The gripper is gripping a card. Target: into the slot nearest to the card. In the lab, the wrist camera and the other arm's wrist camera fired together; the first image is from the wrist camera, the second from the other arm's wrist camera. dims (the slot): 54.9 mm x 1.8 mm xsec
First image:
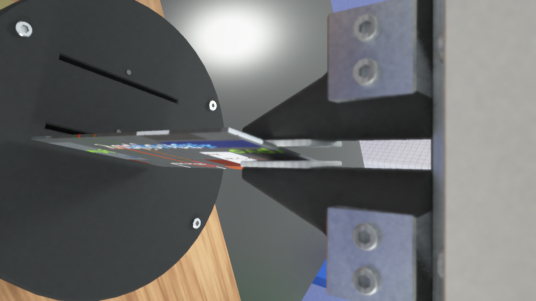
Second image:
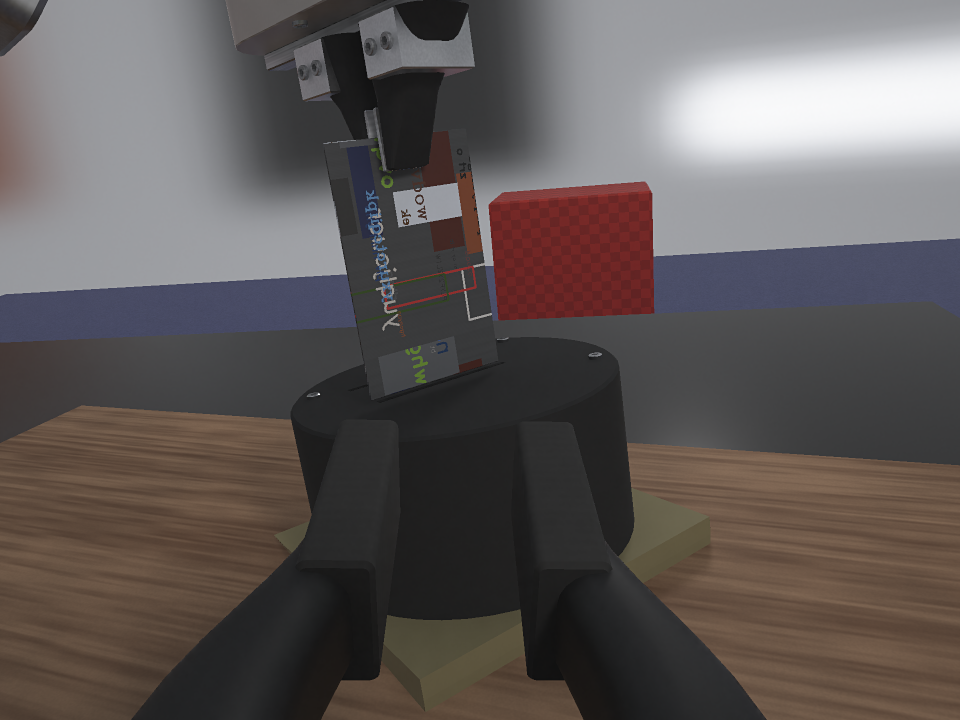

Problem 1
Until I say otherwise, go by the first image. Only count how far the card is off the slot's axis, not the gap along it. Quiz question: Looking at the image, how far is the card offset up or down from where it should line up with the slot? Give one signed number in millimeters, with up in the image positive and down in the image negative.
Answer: -4.4 mm
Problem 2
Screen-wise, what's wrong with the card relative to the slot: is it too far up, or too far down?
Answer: It's too far down on the screen.
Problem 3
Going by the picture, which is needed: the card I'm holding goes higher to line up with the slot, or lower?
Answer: higher
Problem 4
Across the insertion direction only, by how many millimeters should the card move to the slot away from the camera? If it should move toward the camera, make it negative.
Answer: +6.7 mm
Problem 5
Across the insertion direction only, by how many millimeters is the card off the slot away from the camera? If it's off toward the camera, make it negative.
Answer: -6.7 mm
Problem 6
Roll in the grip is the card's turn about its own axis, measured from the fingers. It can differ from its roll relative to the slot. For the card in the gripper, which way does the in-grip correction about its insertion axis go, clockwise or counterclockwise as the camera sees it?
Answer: counterclockwise
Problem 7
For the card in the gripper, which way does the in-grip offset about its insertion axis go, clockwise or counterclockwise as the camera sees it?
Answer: clockwise
